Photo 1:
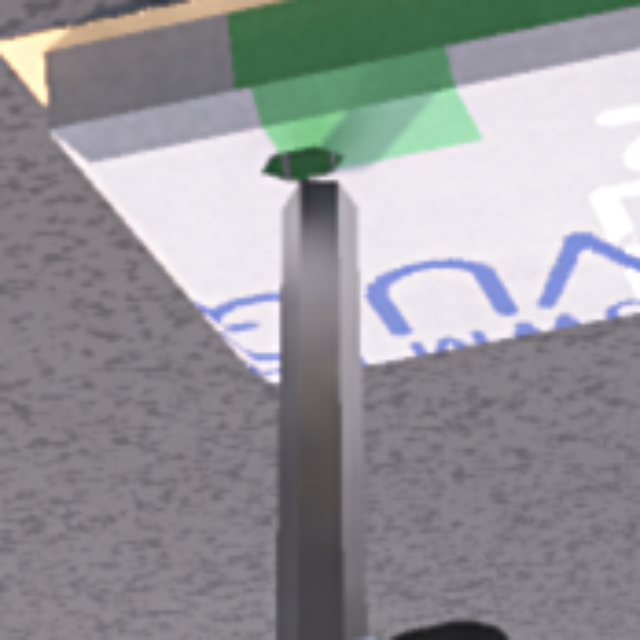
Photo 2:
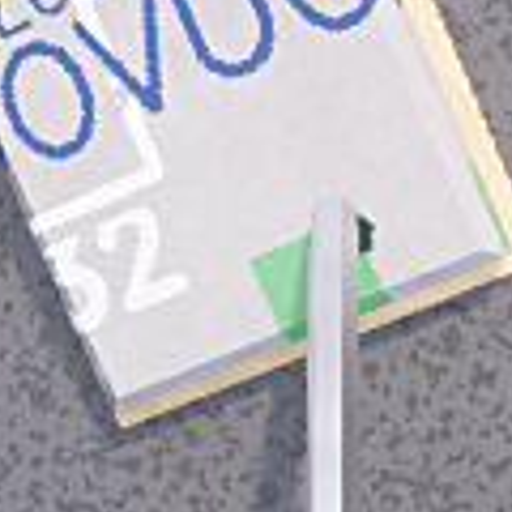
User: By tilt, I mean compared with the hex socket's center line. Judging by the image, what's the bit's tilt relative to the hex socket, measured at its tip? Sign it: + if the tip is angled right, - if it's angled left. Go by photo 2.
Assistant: -10°
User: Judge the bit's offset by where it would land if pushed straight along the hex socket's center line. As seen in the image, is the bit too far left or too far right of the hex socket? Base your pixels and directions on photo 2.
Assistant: Too far left
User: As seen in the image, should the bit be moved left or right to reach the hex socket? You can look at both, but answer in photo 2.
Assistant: Right
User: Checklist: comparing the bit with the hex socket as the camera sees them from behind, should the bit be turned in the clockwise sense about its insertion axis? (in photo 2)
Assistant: No
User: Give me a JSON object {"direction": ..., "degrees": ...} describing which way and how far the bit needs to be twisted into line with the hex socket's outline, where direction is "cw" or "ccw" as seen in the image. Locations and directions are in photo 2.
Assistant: {"direction": "ccw", "degrees": 15}
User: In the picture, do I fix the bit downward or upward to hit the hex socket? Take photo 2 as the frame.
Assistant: Fix it downward in the picture.
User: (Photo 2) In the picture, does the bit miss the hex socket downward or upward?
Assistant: It misses upward in the picture.
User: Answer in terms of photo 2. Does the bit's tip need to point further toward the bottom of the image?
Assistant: Yes
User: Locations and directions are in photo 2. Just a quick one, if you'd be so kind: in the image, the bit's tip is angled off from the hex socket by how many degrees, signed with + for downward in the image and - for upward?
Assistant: -31°
